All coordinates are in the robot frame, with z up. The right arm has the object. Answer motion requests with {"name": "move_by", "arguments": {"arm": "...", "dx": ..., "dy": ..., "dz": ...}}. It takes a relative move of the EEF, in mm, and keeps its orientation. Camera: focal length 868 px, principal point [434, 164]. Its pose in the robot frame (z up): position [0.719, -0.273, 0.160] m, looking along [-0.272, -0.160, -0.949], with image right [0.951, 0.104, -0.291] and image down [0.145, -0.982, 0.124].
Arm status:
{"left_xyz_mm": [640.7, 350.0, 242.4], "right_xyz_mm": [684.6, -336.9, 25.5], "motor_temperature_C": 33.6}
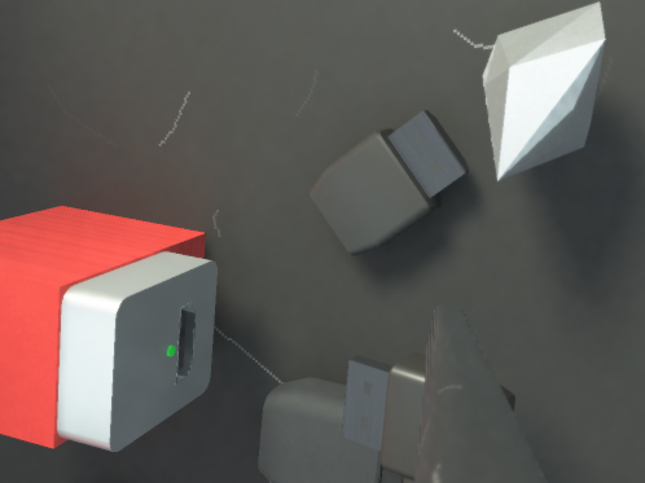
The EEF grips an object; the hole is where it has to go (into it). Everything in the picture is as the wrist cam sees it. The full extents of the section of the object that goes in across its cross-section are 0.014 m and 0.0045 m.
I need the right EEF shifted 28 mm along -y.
{"name": "move_by", "arguments": {"arm": "right", "dx": 0.0, "dy": -28.0, "dz": 0.0}}
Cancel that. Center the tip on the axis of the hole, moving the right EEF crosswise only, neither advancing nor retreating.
{"name": "move_by", "arguments": {"arm": "right", "dx": 0.0, "dy": 0.0, "dz": -5.5}}
